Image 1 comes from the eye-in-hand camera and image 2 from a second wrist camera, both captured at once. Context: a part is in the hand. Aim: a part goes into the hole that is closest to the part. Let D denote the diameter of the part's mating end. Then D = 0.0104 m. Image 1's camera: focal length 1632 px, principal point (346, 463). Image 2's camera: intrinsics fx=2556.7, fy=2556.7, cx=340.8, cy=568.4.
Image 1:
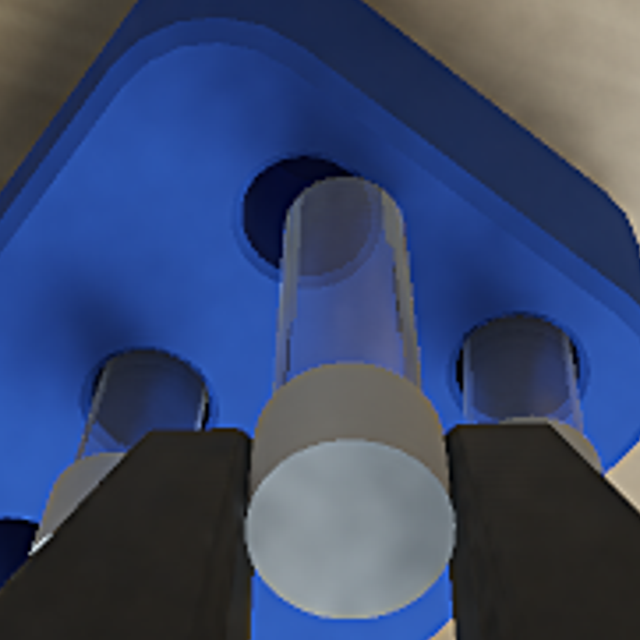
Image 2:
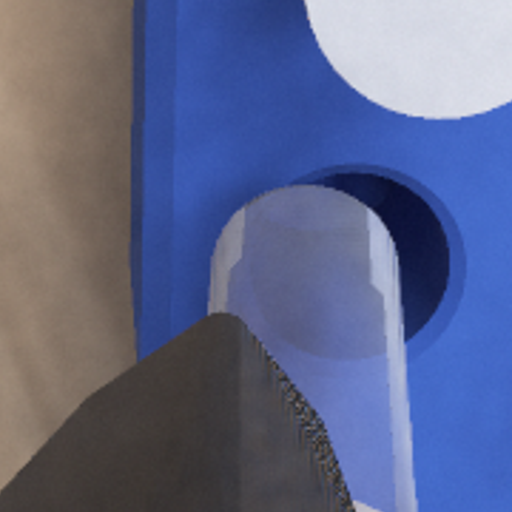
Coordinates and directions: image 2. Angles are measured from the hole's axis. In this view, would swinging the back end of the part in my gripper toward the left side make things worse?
Yes
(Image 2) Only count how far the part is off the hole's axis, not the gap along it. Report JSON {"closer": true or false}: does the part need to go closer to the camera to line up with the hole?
{"closer": false}
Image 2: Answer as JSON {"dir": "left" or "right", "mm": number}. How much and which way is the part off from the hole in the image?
{"dir": "left", "mm": 2.5}
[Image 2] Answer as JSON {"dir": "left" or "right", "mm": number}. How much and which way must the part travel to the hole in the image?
{"dir": "right", "mm": 2.5}
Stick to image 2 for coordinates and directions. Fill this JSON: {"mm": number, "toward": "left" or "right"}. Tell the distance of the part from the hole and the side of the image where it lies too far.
{"mm": 2.5, "toward": "left"}
